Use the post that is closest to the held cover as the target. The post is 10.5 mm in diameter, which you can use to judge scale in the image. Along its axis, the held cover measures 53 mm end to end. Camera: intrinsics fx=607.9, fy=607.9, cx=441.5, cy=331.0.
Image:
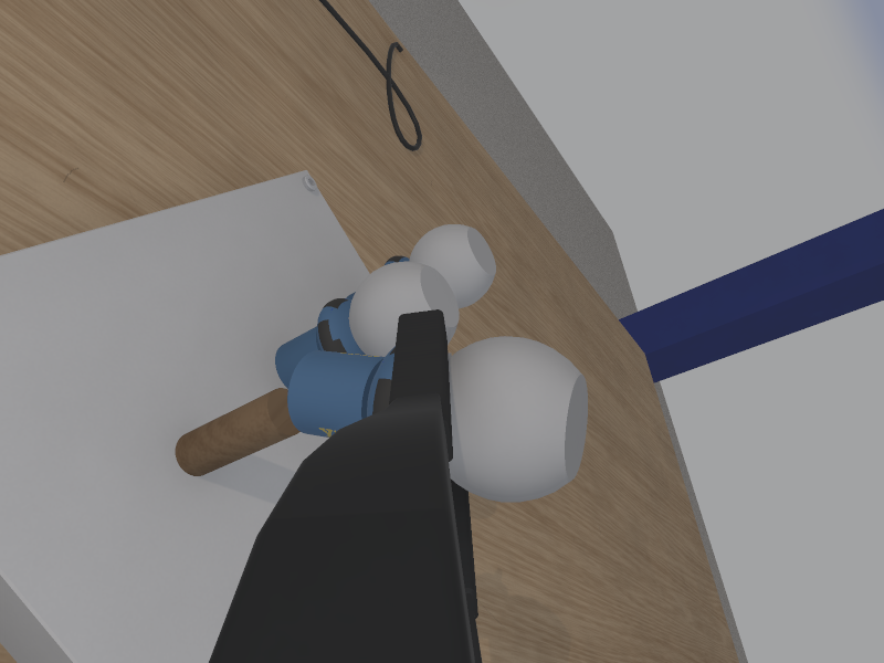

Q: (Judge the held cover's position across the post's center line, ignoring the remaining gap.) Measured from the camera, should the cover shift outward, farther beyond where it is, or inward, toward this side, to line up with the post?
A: Outward
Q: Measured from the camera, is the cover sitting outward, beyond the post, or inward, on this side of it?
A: Inward
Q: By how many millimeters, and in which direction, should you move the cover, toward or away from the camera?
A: 1.5 mm away from the camera
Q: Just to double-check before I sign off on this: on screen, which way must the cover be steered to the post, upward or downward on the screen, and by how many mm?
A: Downward, 1.3 mm
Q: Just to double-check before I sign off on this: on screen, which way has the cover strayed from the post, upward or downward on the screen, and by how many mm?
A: Upward, 1.3 mm
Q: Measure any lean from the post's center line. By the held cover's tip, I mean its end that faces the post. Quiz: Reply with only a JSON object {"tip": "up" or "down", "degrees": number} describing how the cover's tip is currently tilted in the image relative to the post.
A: {"tip": "up", "degrees": 27}
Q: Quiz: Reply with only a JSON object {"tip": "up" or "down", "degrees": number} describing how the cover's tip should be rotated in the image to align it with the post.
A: {"tip": "down", "degrees": 27}
